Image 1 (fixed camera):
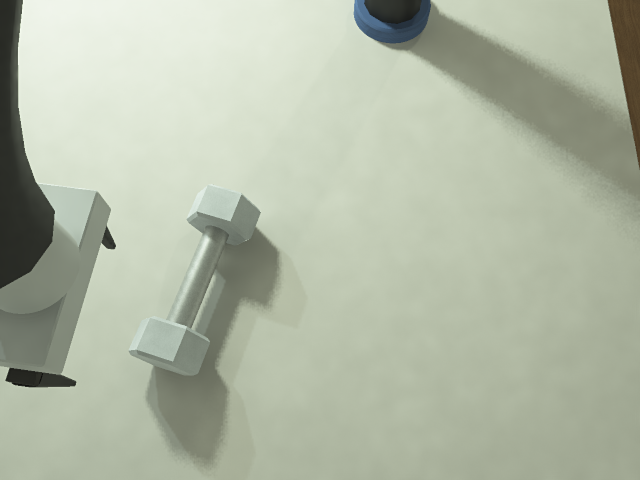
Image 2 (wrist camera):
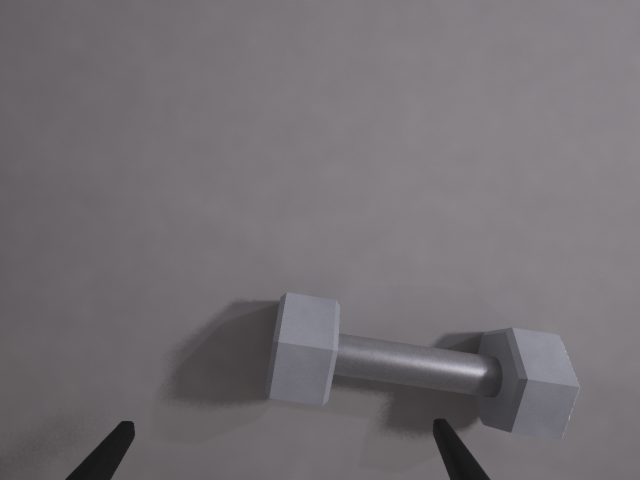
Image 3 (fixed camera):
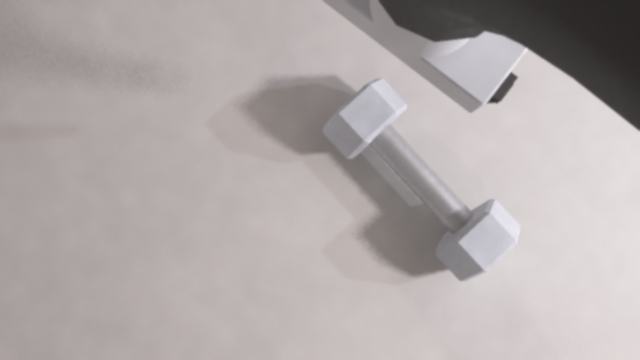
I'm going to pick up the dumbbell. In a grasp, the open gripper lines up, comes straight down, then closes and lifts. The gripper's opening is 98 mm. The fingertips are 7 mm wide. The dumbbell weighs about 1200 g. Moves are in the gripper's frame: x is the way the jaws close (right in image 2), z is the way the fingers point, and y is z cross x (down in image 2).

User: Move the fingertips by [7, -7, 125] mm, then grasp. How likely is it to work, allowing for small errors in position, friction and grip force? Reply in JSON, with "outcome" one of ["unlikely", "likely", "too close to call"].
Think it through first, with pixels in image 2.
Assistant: Open fingertips: [228, 282] and [390, 281]
Their height above the table: 15 mm
Way in: clear.
The fingers overlap it by 17 mm from their tips.
They only catch its edge, so the first finger pushes it aside.
Answer: {"outcome": "unlikely"}

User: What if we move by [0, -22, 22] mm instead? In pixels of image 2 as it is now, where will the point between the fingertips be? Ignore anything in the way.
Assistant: [287, 336]

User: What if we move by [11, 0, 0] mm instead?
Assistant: [318, 427]

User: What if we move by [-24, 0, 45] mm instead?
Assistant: [235, 359]

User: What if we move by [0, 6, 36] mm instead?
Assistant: [290, 383]

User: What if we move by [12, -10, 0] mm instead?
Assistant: [322, 401]

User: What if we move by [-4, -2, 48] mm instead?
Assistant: [281, 352]

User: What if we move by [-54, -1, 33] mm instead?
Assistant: [155, 373]
